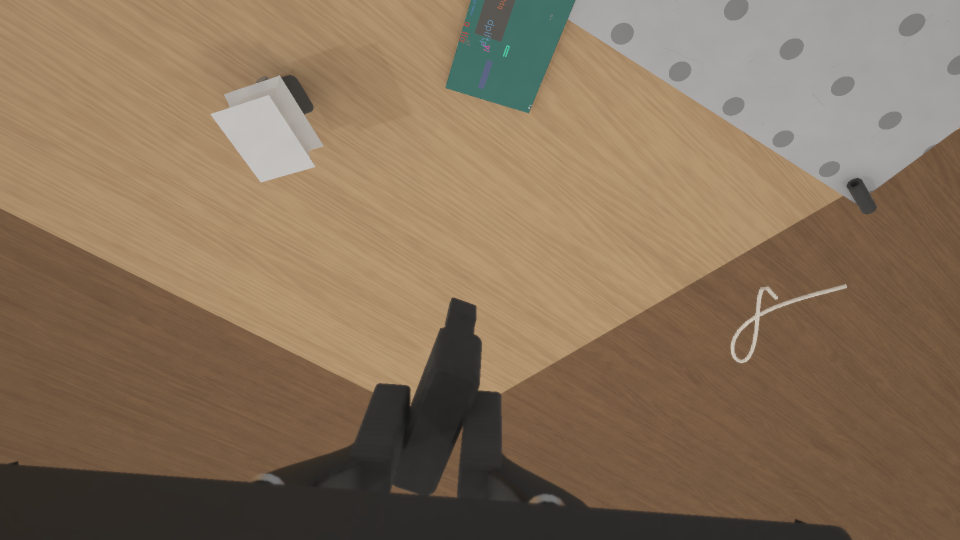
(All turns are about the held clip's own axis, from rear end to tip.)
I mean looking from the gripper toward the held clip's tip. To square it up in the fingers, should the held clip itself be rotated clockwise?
No
